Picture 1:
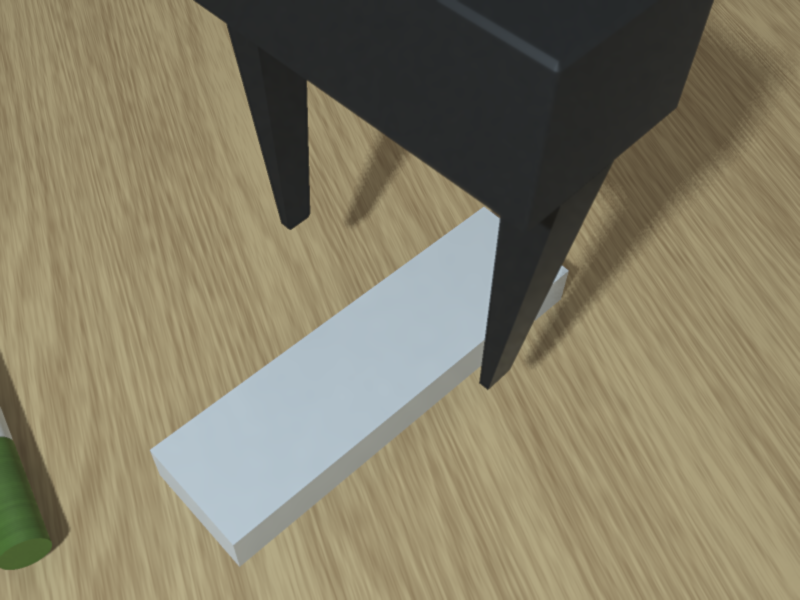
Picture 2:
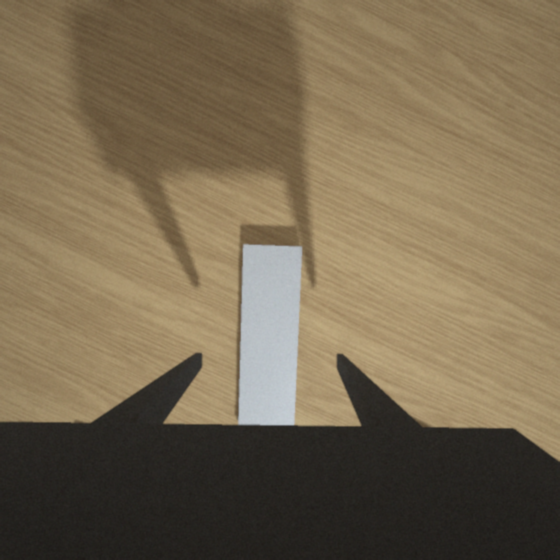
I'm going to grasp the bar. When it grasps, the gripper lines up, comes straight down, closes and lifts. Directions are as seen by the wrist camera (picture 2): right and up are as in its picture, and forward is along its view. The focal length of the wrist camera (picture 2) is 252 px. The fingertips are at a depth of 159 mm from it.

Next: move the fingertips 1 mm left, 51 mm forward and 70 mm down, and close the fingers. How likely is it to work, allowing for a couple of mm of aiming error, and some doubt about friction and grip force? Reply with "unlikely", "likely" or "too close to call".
likely

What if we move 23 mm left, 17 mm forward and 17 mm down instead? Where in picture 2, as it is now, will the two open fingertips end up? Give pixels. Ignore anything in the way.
(176, 376) and (297, 377)

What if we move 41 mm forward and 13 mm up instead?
(218, 326) and (324, 327)
